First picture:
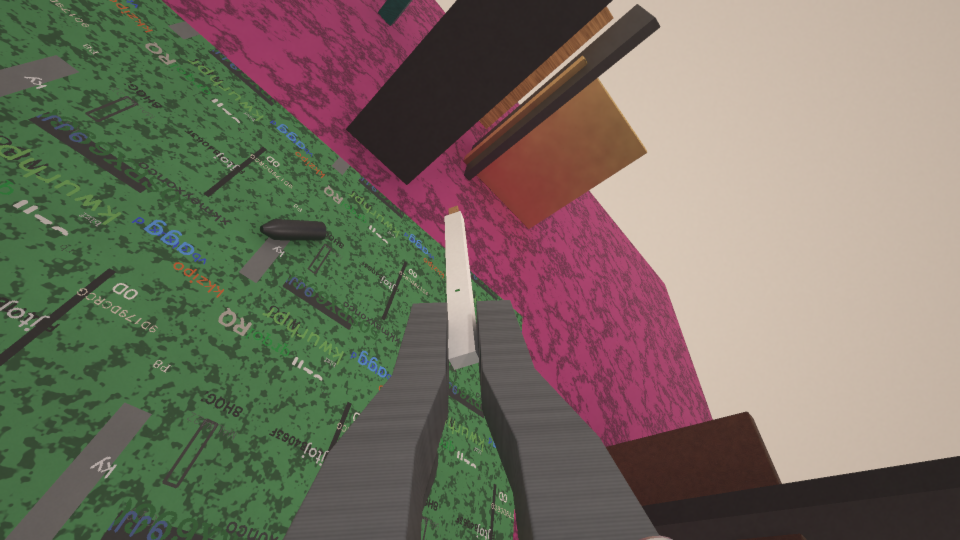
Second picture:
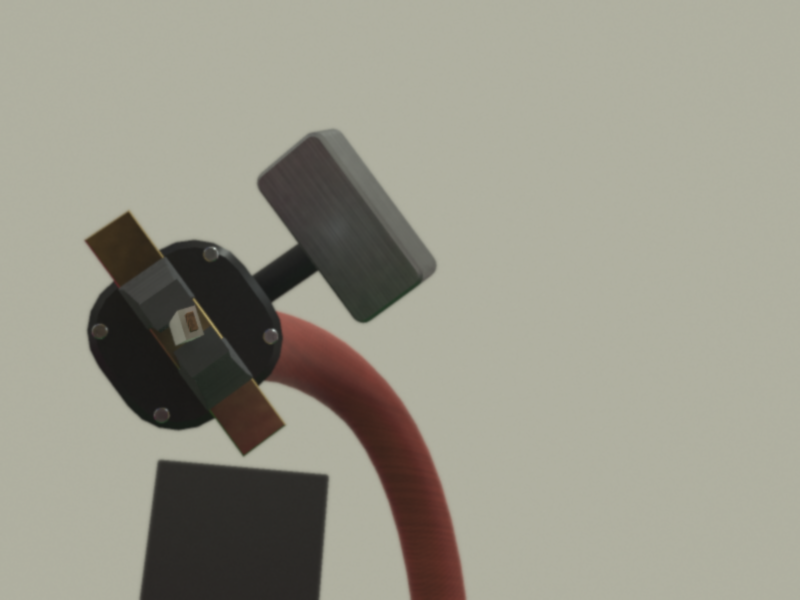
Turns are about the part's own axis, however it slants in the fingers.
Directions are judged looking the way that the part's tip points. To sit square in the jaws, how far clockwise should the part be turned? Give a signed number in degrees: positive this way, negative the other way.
18
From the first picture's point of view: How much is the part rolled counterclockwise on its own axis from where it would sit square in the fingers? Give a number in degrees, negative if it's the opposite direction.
18
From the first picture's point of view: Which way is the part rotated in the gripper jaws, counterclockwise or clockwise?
counterclockwise
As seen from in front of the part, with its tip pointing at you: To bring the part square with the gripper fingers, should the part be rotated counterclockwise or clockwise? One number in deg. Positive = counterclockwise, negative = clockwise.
18
